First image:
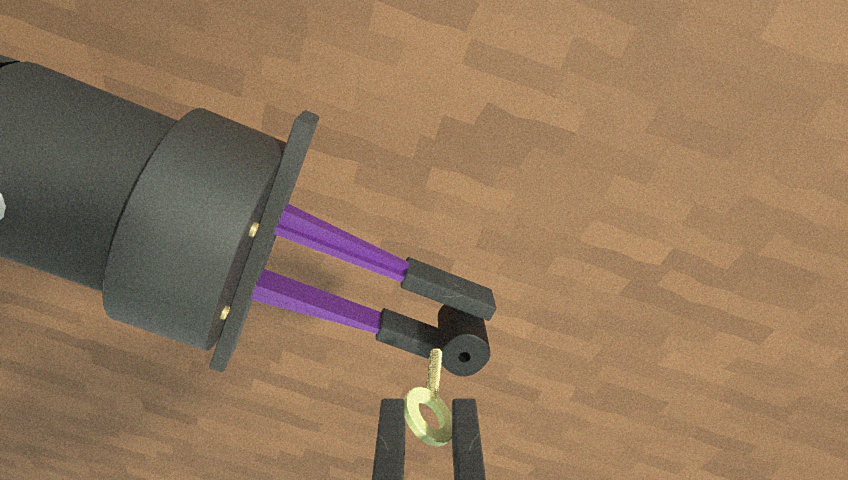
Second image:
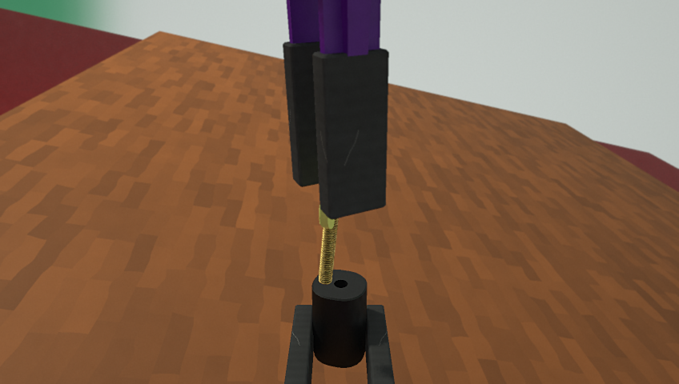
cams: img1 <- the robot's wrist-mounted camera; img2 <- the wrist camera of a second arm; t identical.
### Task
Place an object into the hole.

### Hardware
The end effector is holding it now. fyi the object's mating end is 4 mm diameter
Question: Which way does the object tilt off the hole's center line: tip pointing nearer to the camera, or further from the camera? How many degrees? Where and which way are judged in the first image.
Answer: Nearer, 3 deg
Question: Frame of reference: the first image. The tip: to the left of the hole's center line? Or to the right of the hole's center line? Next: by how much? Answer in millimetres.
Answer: Left, 9.6 mm
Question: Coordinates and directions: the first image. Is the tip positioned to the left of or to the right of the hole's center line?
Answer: Left
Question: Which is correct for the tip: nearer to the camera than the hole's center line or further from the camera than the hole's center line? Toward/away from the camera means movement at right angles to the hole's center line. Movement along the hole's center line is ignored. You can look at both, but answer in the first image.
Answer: Nearer
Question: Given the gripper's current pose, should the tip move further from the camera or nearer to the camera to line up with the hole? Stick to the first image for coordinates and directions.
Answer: Further
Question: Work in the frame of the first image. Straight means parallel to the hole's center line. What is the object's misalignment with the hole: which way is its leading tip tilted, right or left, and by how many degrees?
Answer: Right, 6 degrees
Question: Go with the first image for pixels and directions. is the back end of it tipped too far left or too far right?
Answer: left
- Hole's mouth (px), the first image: (464, 357)
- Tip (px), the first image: (436, 352)
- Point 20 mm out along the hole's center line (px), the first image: (469, 393)
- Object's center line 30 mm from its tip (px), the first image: (428, 419)
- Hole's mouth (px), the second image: (340, 283)
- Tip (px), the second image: (325, 280)
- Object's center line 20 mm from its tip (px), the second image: (330, 222)
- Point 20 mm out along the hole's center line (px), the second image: (340, 230)
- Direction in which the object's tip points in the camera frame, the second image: [-0.09, 0.88, 0.47]
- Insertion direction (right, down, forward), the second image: [0.00, 0.91, 0.40]
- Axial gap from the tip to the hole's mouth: 10.9 mm
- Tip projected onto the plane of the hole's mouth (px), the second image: (325, 310)
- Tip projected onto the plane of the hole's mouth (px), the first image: (435, 334)
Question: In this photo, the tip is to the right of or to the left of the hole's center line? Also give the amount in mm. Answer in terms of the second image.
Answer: Left, 4.9 mm
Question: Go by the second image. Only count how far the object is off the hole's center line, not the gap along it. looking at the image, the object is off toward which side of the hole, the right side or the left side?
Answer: the left side
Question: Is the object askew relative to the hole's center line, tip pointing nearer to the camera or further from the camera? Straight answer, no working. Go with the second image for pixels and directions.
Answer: Further
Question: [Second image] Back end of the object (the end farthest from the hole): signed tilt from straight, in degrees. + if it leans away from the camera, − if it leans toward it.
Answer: -4°
